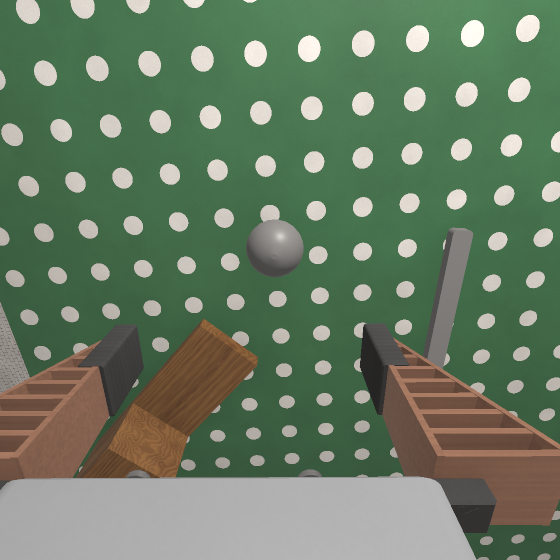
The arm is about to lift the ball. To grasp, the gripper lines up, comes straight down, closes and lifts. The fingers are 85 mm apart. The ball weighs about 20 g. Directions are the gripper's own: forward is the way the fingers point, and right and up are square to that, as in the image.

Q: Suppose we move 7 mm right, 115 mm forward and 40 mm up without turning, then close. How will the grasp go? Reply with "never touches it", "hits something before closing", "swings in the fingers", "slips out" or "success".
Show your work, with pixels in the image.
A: Open fingertips: (208, 199) and (338, 199)
Their height above the table: 23 mm
Way in: clear.
Between the pads: nothing. They close 6 mm to the side of it.
Answer: never touches it

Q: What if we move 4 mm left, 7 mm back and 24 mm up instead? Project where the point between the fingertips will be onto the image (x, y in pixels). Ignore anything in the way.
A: (234, 296)

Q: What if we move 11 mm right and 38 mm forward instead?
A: (279, 304)

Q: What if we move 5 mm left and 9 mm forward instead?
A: (240, 334)

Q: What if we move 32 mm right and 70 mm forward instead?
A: (316, 281)

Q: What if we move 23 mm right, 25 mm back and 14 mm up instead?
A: (319, 349)

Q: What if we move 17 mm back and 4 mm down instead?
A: (247, 383)

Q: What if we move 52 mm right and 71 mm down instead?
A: (369, 480)
